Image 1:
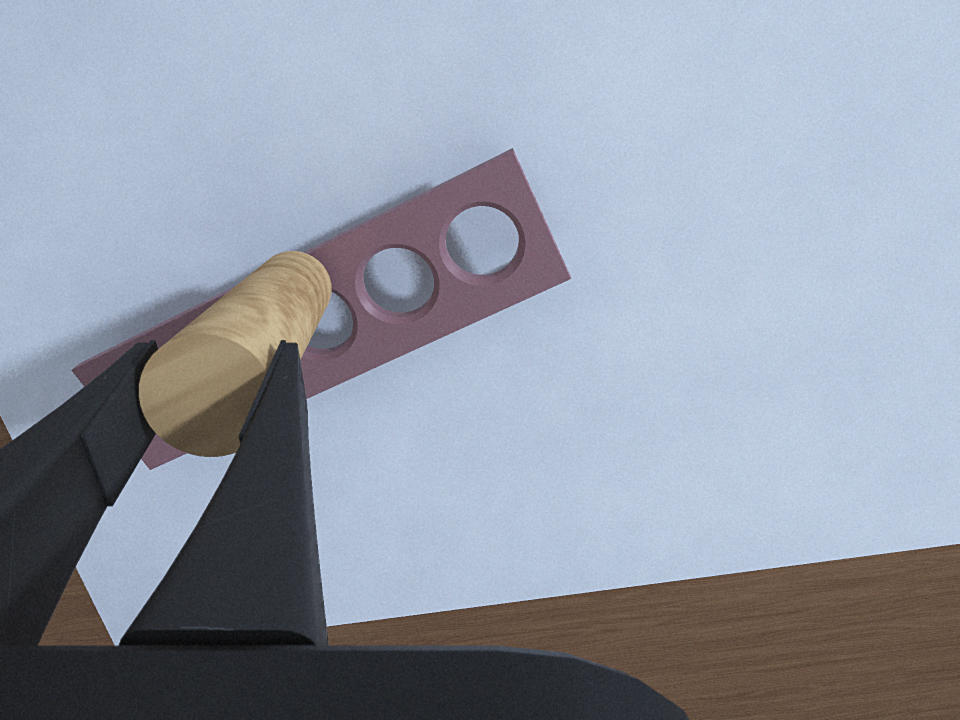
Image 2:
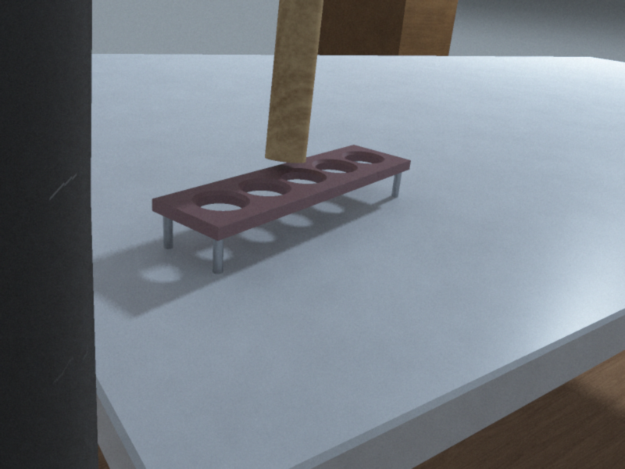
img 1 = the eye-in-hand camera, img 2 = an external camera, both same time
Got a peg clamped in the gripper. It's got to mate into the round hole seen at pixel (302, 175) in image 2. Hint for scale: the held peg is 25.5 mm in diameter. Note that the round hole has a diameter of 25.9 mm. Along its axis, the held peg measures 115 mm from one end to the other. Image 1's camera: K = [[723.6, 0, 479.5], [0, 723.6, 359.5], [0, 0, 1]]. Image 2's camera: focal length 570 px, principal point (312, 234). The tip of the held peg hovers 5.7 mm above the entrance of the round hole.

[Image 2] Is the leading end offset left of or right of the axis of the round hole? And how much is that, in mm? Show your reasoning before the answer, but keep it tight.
Leading end at (285, 159), round hole at (302, 175)
Gap along the axis ≈ 5.7 mm
Pushed straight in, it lands at (284, 168)
Its miss has a component of 18.2 px left
Scale that way ≈ 1.63 px/mm
Offset = 18.2 / 1.63 = 11.2 mm
Final answer: 11.2 mm left

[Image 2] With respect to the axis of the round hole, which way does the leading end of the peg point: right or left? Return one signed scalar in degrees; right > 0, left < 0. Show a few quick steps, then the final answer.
Leading end at (285, 159)
50 mm back along its center line: (293, 76)
If it were straight, that would be at (290, 77)
The difference has a component of 2.6 px right
At about 1.69 px/mm, that's 2.6 / 1.69 = 1.5 mm
Its back end leans asin(1.5 / 50) = 2° that way, so its leading end points left
Final answer: -2

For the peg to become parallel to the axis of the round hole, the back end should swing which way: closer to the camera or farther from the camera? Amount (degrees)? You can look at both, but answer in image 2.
9 deg closer

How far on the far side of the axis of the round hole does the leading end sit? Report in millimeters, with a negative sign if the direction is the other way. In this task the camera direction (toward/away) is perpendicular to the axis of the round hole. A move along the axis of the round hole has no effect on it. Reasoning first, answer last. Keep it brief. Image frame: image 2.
Image 2: leading end at (285, 159), round hole at (302, 175)
Image 1: leading end at (294, 287), round hole at (316, 323)
Let g be the gap along the axis, d the offset away from image 2's camera, and s the offset to the right in image 2
s ≈ -11.2 mm
In image 2 it looks 8.9 mm out along the axis: 0.95 g + 0.31 d + 0.01 s = 8.9
In image 1 it looks -7.1 mm out along the axis: 0.41 g - 0.9 d - 0.11 s = -7.1
Solving: g = 5.6 mm, d = 11.8 mm
Final answer: 11.8
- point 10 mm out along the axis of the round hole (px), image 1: (310, 333)
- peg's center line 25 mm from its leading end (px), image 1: (282, 302)
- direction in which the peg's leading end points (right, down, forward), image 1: [-0.10, -0.28, 0.95]
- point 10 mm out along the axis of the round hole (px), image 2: (303, 159)
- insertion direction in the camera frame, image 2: [-0.08, 0.91, 0.40]
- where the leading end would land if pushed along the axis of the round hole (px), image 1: (298, 282)
